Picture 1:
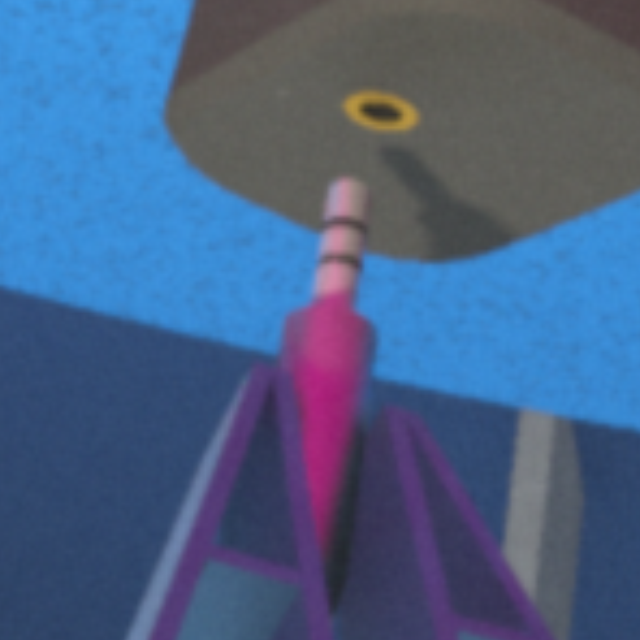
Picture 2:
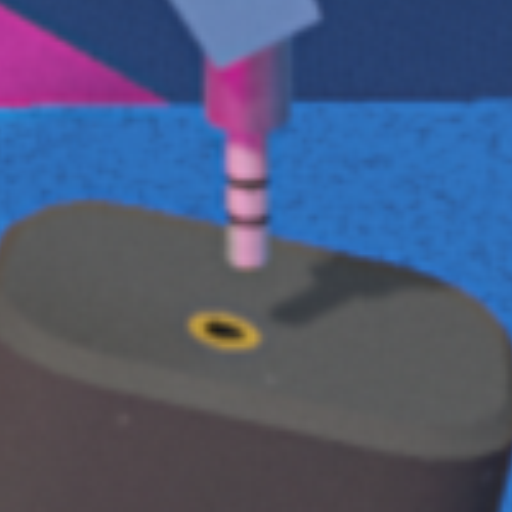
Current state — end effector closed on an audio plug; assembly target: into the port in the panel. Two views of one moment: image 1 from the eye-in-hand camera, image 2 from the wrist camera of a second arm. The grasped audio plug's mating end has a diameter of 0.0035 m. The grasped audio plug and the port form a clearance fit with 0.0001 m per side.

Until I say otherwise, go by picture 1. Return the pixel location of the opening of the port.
(381, 111)
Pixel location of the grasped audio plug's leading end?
(351, 187)
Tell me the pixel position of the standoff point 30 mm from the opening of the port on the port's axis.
(307, 450)
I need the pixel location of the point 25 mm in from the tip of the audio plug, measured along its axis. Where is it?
(312, 454)
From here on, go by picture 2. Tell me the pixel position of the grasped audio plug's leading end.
(248, 263)
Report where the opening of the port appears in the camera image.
(224, 331)
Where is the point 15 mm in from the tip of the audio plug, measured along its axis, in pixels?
(248, 103)
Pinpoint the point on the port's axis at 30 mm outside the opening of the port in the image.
(292, 15)
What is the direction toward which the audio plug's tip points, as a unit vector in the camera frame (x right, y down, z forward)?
[0.03, 0.95, 0.29]
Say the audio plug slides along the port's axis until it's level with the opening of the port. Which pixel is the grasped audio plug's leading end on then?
(232, 337)
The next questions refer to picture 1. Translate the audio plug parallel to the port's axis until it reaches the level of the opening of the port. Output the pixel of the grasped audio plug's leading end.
(368, 110)
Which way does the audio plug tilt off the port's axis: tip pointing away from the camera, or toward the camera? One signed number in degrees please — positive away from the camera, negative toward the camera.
+11
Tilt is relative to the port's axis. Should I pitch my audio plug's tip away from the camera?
No.
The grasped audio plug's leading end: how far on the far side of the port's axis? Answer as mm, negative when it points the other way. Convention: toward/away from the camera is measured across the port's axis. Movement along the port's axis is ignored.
0
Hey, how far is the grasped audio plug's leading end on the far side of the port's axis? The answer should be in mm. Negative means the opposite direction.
0
